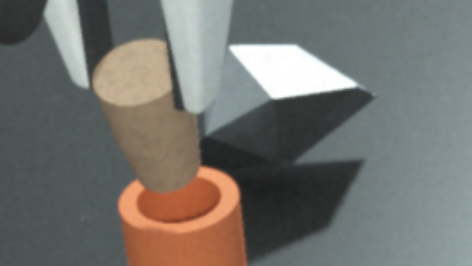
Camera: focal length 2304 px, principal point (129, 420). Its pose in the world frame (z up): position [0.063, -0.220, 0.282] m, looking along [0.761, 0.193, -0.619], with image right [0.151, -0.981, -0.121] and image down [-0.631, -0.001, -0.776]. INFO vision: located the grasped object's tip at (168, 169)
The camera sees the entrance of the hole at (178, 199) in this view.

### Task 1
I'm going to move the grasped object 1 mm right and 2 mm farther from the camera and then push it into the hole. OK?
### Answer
No. Swing the grasped object's top 7° right and 12° farther from the camera, pivoting on its tip. Then make that move, and push it straight in.
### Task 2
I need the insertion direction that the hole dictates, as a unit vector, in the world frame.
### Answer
[0.00, 0.00, -1.00]
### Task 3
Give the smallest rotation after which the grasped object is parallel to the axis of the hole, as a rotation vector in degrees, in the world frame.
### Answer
[5, 13, 0]
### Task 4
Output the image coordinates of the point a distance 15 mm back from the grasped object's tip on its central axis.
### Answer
(149, 108)
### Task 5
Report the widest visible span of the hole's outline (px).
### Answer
86
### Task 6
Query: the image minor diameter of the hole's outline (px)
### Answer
47
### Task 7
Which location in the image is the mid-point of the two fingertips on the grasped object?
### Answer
(145, 92)
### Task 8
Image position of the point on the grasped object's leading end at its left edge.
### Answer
(137, 176)
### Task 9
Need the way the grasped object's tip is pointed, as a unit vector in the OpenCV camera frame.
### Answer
[0.23, 0.61, 0.76]
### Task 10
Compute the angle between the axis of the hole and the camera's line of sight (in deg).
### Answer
57
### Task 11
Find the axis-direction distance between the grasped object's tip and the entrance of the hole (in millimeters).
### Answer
7
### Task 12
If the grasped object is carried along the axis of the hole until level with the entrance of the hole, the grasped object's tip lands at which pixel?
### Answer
(173, 204)
